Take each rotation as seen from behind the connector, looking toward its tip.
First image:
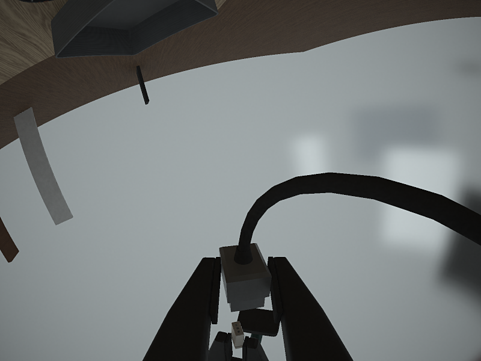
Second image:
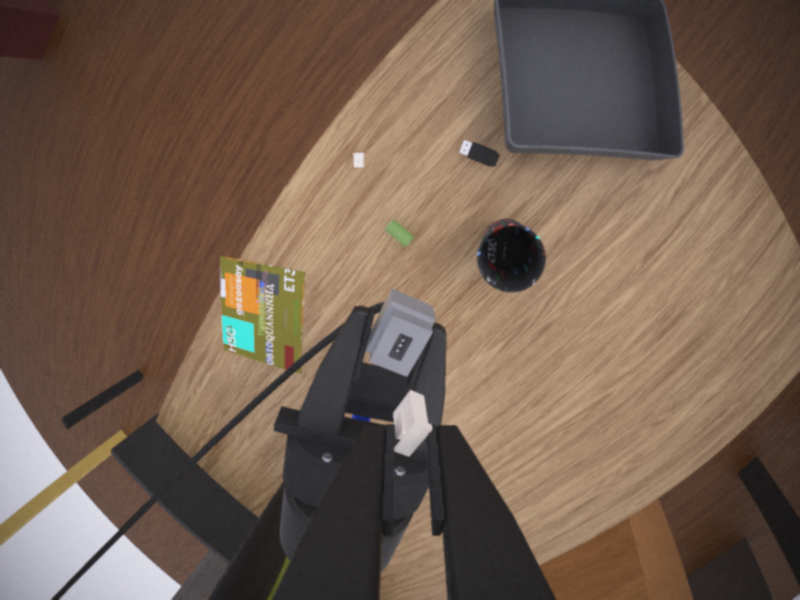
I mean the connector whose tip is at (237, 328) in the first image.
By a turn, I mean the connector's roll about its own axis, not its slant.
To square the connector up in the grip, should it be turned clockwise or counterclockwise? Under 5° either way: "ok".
Counterclockwise
